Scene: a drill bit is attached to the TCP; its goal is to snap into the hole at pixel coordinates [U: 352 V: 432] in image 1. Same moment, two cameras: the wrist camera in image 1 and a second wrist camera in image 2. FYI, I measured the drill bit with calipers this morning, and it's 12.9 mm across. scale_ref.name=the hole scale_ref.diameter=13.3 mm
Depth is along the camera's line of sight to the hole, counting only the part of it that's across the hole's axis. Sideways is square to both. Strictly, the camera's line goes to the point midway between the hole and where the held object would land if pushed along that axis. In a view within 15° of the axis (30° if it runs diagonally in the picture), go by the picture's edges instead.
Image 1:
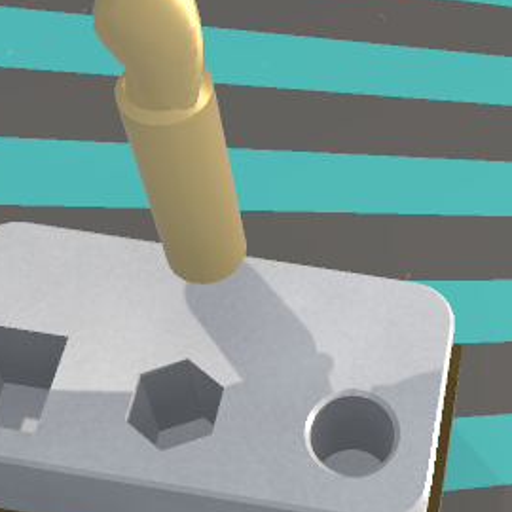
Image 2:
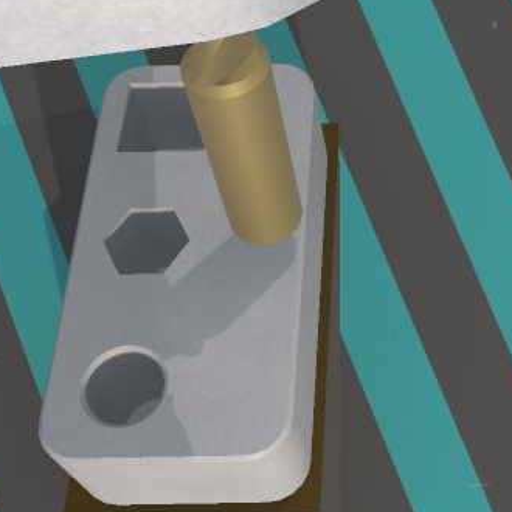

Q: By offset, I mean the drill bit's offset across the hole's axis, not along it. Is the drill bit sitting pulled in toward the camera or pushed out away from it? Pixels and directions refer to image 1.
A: Pushed out away from the camera, 30.8 mm.
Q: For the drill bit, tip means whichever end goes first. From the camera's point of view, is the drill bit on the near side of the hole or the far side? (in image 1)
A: The far side.
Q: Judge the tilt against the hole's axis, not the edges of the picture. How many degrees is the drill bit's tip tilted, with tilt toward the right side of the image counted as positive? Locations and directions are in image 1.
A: 2.0°
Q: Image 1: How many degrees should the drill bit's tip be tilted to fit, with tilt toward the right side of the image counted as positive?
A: -2.0°
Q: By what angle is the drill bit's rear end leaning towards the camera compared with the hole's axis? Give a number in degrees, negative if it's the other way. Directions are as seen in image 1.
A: -1.2
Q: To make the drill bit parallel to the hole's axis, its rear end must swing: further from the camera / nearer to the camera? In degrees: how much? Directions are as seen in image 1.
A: nearer, 1.2 deg
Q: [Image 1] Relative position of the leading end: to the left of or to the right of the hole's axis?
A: left
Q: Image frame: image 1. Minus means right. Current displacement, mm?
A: 19.6 mm
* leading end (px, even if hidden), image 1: x=207, y=254
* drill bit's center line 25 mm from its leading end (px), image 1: x=182, y=160
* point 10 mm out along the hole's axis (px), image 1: x=352, y=405
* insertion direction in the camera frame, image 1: [-0.04, 0.53, 0.85]
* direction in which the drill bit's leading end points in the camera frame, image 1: [0.00, 0.55, 0.84]
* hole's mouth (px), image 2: x=123, y=385
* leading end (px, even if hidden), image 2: x=266, y=218
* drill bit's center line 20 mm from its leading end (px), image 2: x=248, y=150
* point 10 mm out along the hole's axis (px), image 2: x=106, y=362
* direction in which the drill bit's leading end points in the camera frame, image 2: [0.00, 0.55, 0.84]
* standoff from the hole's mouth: 7.5 mm
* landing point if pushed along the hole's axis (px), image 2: x=273, y=239
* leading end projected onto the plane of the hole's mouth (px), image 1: x=212, y=277
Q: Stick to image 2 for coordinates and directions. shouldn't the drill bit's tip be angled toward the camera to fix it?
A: no
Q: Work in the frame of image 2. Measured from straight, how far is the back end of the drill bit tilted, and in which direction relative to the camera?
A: 1.7°, away from the camera
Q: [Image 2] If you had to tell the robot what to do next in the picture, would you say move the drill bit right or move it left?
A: I'd say move it left.
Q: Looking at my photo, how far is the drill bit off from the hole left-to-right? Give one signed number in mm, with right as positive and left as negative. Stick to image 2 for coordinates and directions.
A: +34.0 mm
